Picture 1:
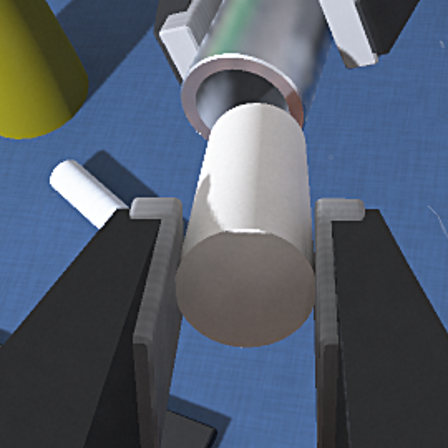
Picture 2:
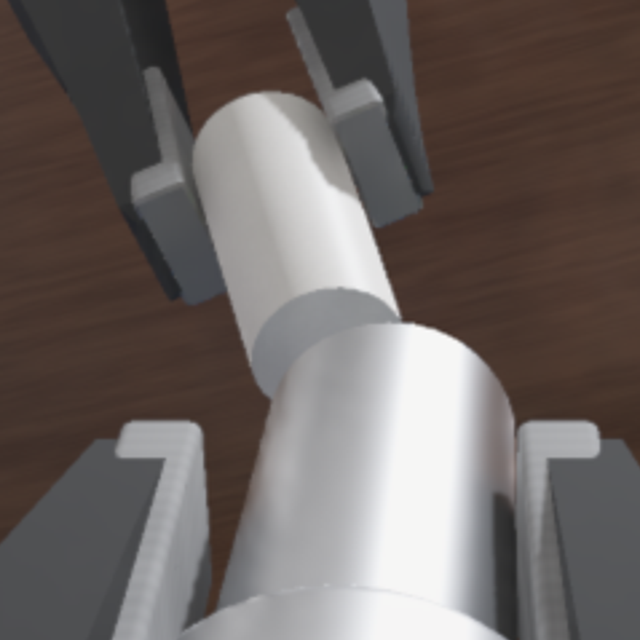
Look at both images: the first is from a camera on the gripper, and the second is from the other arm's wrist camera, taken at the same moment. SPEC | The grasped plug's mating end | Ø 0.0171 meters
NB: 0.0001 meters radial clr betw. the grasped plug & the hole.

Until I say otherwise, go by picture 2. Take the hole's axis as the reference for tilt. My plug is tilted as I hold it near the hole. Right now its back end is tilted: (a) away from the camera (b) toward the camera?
b
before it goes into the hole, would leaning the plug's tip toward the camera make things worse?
no
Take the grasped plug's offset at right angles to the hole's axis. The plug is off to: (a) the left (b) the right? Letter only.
a
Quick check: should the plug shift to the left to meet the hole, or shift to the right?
It should shift to the right.
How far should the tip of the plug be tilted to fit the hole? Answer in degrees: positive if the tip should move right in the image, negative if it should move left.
-18°
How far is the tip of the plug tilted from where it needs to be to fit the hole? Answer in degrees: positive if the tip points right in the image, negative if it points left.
+18°
